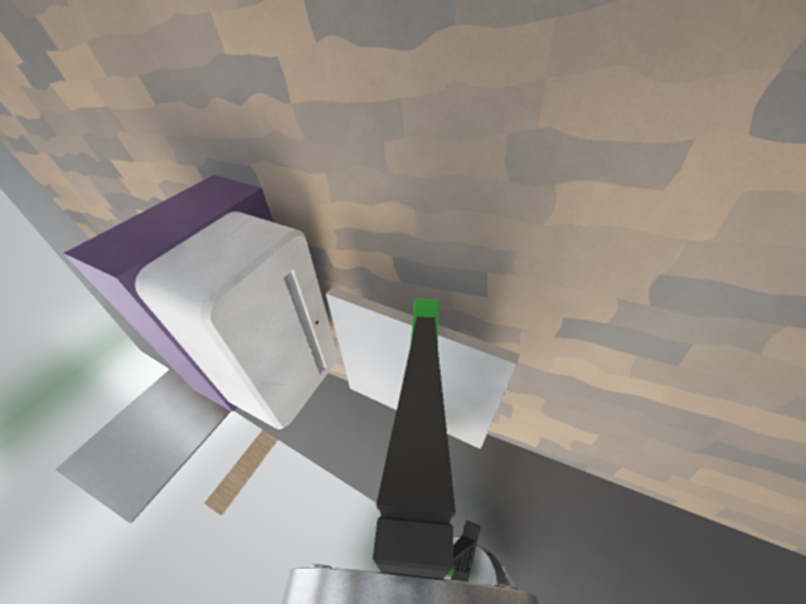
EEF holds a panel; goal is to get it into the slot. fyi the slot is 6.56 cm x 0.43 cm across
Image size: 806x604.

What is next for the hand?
It's lined up and straight, so guide it straight in.
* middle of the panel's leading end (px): (342, 345)
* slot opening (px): (308, 331)
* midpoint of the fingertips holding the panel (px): (422, 370)
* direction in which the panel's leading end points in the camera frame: [-0.90, -0.31, 0.31]
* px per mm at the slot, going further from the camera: 1.2
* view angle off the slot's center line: 58°
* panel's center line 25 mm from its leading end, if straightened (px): (395, 368)
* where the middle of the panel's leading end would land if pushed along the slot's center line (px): (308, 331)
